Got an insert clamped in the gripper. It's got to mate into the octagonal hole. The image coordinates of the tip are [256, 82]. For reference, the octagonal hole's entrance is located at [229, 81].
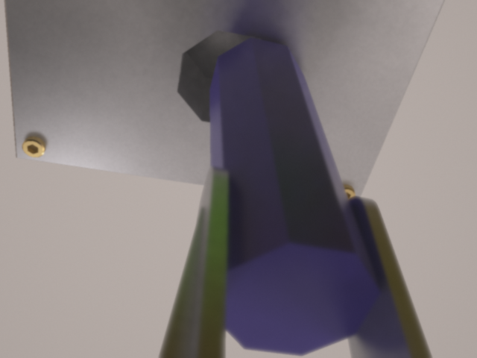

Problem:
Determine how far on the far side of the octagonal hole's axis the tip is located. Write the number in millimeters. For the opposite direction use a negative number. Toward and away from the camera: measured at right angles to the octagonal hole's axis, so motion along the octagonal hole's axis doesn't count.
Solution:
-0.3
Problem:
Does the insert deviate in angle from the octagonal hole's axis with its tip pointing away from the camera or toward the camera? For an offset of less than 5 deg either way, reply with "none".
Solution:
none
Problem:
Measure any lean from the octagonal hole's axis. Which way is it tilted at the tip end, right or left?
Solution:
left
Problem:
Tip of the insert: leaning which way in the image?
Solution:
Left
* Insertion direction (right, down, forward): [-0.01, -0.60, 0.80]
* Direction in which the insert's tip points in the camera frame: [-0.05, -0.59, 0.81]
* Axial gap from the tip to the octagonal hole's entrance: 1.8 mm
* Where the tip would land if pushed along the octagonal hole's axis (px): [256, 79]
